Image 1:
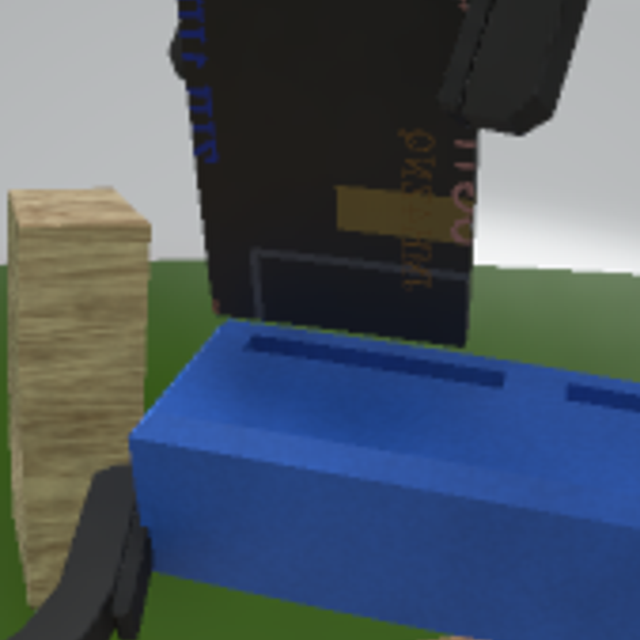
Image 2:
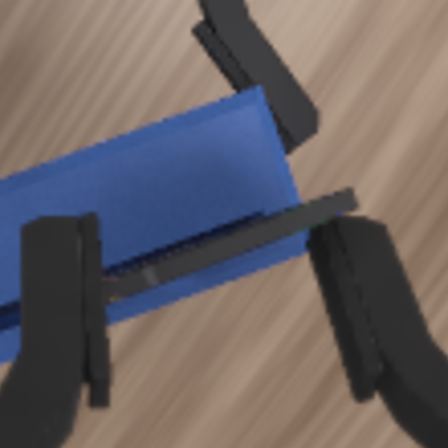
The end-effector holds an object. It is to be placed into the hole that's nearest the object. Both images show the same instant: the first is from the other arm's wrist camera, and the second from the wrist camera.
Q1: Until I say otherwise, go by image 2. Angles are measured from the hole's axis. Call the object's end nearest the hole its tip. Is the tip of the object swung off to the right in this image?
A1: Yes.
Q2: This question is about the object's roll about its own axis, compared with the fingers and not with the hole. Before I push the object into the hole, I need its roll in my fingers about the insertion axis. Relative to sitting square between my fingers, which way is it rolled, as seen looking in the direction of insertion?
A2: Counterclockwise
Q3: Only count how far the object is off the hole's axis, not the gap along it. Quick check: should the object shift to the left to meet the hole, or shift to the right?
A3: It should shift to the left.
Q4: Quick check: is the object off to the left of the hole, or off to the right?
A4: It's off to the right.
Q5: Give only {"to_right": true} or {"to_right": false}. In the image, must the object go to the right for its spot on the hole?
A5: {"to_right": false}
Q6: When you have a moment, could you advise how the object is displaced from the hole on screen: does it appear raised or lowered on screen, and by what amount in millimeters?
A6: Raised, 1.1 mm
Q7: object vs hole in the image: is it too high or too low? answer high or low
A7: high
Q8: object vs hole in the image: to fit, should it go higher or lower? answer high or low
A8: low
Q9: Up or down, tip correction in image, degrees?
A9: Up 7°
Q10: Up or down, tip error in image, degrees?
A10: Down 7°
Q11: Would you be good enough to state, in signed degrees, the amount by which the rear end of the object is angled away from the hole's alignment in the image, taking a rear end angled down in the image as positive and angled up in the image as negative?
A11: -7°
